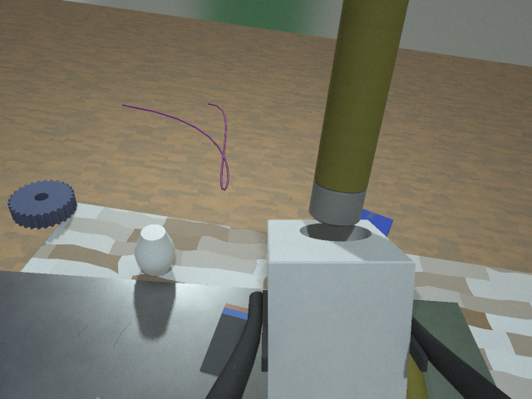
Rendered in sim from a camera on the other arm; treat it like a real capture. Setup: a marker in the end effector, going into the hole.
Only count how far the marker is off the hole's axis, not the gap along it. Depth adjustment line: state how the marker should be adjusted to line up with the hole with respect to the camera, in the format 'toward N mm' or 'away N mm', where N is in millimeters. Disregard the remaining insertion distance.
toward 5.4 mm
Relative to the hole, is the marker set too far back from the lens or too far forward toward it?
Too far back from the lens, 5.4 mm.
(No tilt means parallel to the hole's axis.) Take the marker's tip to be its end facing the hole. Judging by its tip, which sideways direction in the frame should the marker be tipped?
Right
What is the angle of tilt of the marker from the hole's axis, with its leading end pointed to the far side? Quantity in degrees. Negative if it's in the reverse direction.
11
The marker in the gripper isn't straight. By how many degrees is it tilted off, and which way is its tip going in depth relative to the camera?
11°, tip away from the camera
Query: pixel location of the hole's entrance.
[335, 231]
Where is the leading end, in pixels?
[333, 216]
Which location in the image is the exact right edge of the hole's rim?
[371, 232]
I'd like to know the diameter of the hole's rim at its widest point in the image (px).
72
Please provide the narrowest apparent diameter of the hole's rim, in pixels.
18
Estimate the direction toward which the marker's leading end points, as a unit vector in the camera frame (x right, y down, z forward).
[-0.11, 0.92, 0.39]
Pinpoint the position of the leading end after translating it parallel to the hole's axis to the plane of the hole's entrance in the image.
[333, 227]
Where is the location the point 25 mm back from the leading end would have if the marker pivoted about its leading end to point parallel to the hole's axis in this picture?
[336, 145]
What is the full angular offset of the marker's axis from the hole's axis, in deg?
14
